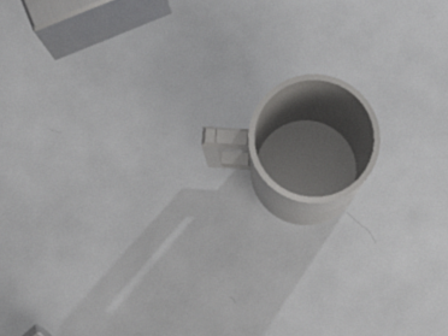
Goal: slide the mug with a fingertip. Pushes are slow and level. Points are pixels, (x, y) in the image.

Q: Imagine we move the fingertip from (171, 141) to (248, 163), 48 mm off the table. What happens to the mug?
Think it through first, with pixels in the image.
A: In the image, it goes mostly right.
The center of mass is at (299, 157).
The push's line passes below the center of mass.
Pushing right, below the center of mass, turns it counterclockwise.
Answer: It slides, and turns counterclockwise by about 20° (seen from above).
